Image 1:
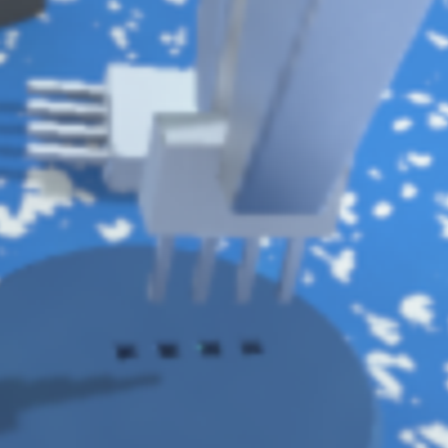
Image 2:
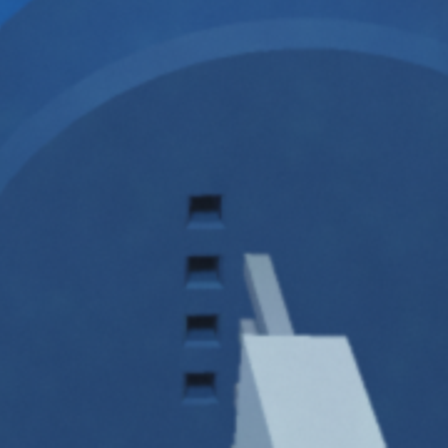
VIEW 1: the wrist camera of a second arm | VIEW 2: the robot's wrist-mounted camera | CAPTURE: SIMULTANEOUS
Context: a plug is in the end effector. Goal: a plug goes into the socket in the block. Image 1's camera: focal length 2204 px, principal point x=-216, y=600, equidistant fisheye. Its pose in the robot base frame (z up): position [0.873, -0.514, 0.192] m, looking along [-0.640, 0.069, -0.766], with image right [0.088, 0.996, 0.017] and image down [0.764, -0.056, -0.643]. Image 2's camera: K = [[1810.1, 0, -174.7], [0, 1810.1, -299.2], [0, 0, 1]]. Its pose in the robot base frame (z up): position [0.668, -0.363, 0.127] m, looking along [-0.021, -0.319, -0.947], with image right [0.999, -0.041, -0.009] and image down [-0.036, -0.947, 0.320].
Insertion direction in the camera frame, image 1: [-0.02, 0.64, 0.77]
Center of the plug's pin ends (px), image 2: x=248, y=361
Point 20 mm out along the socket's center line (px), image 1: x=214, y=218
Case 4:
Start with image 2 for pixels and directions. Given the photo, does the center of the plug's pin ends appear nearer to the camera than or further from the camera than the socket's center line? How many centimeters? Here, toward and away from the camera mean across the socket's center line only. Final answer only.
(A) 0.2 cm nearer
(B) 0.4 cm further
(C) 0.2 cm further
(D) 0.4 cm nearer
A
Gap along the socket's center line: 0.9 cm
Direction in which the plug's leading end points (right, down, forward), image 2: [0.04, -0.30, 0.95]
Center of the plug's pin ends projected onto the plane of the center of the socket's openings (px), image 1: x=207, y=355
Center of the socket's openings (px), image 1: x=188, y=348
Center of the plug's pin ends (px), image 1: x=219, y=298
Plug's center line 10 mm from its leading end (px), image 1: x=234, y=230
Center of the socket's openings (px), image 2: x=203, y=301
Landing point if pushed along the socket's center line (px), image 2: x=222, y=277
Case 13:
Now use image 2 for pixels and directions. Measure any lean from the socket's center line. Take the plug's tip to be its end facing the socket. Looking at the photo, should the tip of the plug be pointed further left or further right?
It should be pointed further left.
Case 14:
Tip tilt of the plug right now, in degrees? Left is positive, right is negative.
-2°
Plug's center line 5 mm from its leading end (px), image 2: x=262, y=411
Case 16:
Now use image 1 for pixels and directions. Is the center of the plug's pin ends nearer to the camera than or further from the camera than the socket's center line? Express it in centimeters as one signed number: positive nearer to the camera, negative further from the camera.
0.0
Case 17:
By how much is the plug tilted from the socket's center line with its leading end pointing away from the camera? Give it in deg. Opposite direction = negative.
-2
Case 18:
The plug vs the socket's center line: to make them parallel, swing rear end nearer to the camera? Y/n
Yes
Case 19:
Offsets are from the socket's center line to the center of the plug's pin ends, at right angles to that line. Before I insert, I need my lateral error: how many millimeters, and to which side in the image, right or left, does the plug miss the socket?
2 mm, right
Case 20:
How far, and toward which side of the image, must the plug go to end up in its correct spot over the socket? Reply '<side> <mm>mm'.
left 2mm
